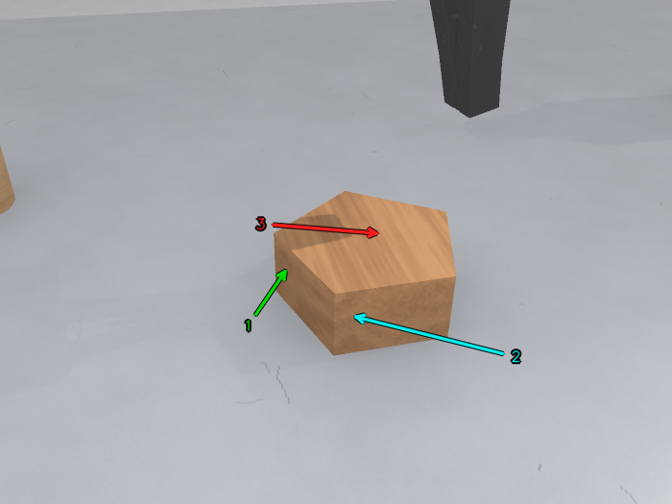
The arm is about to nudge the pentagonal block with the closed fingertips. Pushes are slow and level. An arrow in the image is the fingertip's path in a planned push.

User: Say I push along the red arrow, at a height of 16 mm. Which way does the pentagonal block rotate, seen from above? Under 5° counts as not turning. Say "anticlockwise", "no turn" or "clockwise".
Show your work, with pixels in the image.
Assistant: The push goes from [273, 224] to [376, 233].
In the image, it goes mostly right.
The center of mass is at [369, 267]. Projected to the push's height, it's at [369, 262].
The push's line passes above the center of mass.
Pushing right, above the center of mass, turns it clockwise.
Answer: clockwise
